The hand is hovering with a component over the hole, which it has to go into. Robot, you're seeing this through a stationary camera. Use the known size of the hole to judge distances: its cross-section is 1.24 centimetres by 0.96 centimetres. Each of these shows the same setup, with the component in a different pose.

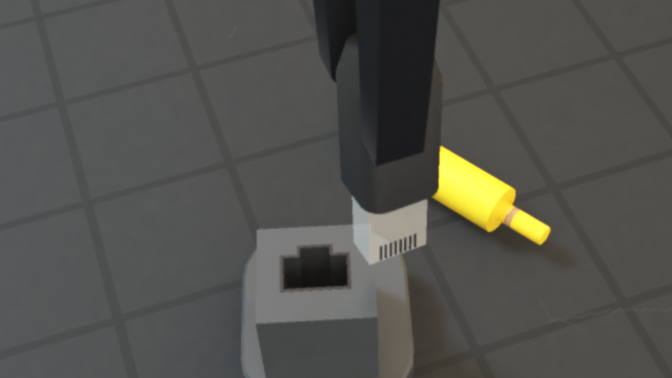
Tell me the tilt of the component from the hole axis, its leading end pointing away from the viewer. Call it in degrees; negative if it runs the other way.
-8
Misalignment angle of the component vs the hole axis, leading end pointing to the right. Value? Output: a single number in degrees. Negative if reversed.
0
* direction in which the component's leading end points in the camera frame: [0.02, 0.72, 0.70]

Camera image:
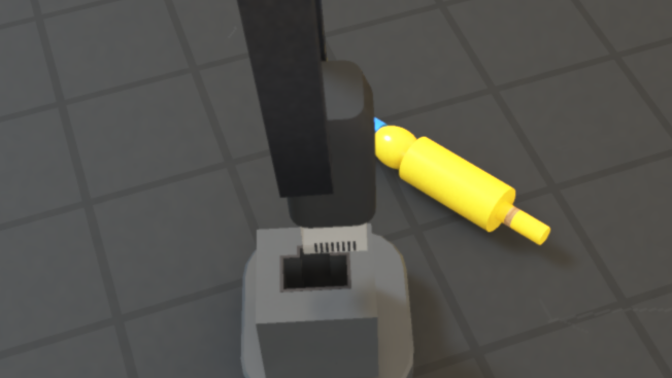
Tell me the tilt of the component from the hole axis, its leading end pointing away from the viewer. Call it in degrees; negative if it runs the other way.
7
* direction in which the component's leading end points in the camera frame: [0.01, 0.50, 0.86]

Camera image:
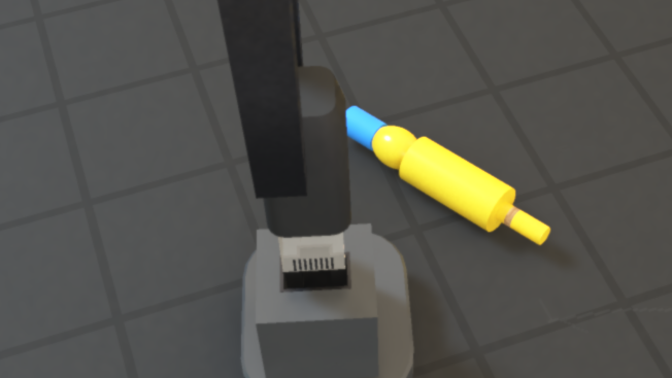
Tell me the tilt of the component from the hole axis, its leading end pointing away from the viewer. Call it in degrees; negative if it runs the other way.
0
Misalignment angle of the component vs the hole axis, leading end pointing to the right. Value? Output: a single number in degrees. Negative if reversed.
0
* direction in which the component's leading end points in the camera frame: [0.02, 0.61, 0.79]

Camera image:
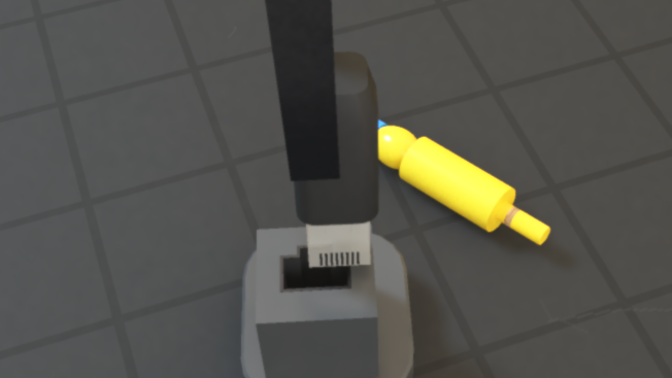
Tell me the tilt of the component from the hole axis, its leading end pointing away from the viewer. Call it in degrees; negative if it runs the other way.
-6
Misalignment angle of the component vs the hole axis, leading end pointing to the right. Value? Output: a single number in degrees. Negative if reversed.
-1
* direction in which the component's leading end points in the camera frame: [0.01, 0.68, 0.73]

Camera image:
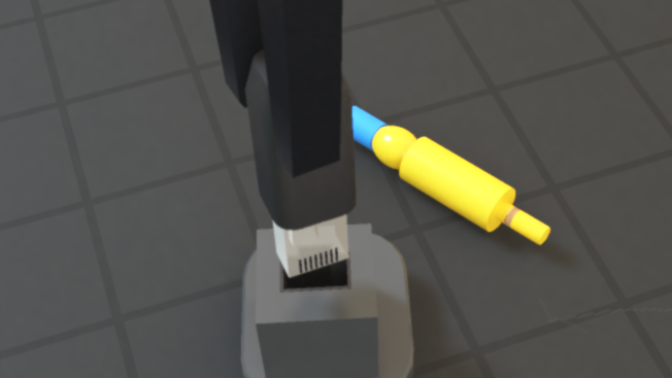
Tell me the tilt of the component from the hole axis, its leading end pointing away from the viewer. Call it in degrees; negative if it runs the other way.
-6
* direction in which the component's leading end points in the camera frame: [0.02, 0.69, 0.72]

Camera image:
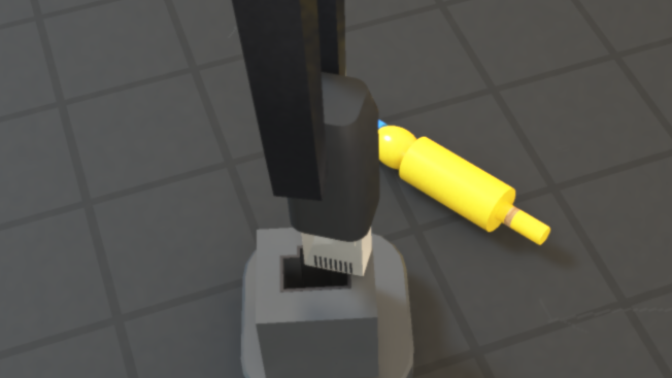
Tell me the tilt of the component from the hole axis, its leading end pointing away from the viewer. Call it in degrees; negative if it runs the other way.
0
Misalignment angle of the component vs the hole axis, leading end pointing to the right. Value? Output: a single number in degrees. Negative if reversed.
0
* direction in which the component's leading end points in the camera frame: [0.02, 0.61, 0.79]

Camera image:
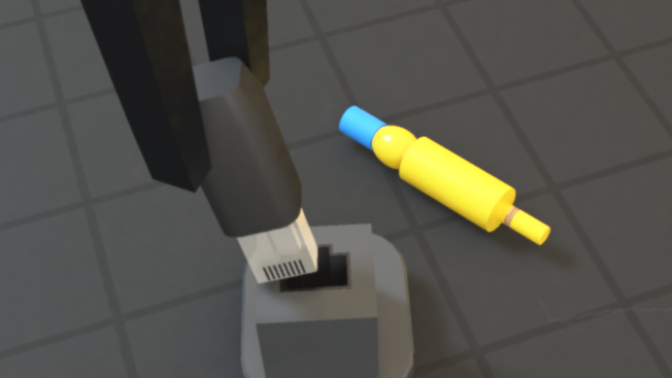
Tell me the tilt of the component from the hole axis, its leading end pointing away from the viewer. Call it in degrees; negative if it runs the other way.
-12
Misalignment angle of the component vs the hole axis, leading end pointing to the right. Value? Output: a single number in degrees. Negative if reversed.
12
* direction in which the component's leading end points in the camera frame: [0.26, 0.72, 0.65]

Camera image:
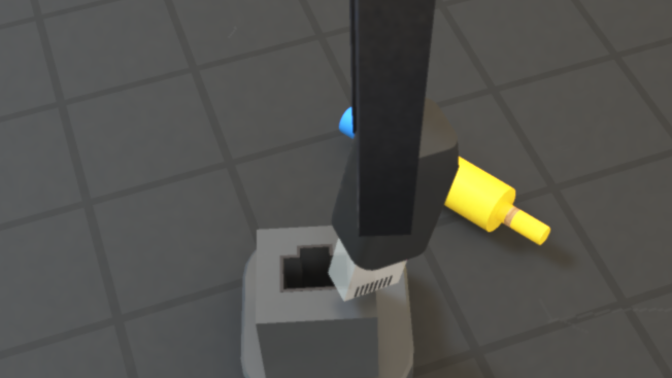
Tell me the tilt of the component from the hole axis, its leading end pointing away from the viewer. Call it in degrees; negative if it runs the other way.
3
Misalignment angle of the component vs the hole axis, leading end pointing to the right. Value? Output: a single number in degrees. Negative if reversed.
-12
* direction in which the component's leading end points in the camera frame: [-0.18, 0.57, 0.80]
